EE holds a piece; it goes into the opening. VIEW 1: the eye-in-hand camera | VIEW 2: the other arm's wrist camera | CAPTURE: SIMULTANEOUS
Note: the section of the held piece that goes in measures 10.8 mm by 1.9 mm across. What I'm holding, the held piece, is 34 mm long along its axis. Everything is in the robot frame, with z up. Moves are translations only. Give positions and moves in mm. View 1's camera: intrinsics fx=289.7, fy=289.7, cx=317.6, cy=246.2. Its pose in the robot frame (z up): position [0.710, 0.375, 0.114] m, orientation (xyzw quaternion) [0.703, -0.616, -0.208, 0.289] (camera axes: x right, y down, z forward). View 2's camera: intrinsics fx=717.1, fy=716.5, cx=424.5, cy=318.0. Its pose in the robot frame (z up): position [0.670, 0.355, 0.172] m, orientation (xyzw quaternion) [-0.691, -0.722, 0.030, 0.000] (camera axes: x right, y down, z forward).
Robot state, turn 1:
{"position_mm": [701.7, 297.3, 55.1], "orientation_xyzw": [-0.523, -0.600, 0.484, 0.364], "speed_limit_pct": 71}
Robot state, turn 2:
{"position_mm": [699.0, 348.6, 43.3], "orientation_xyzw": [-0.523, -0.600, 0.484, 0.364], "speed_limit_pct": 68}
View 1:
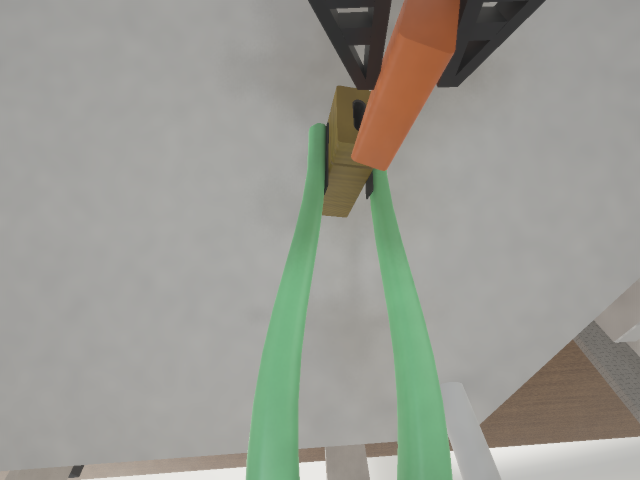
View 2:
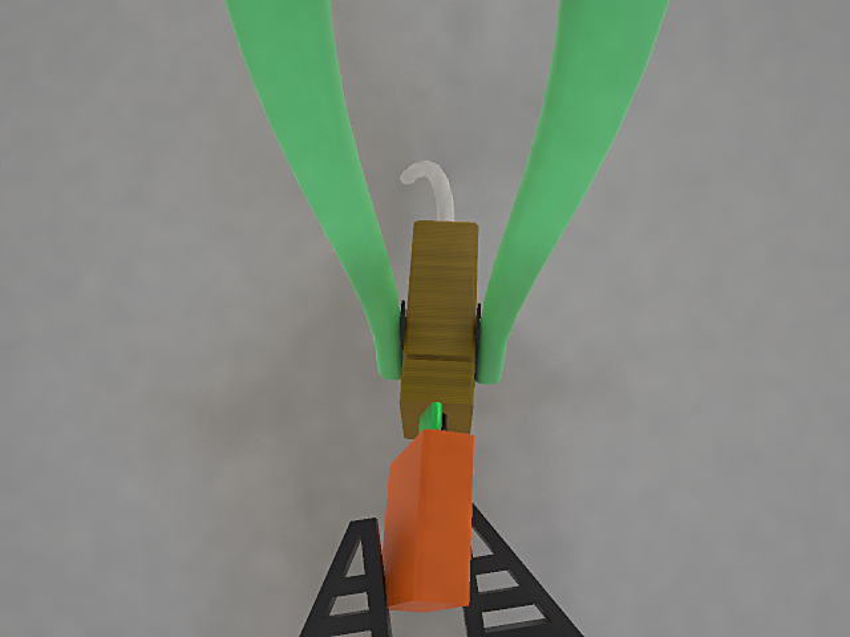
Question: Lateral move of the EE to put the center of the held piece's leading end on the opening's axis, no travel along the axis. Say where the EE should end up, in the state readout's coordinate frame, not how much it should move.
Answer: [705.5, 349.5, 29.4]
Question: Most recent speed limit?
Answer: 68%
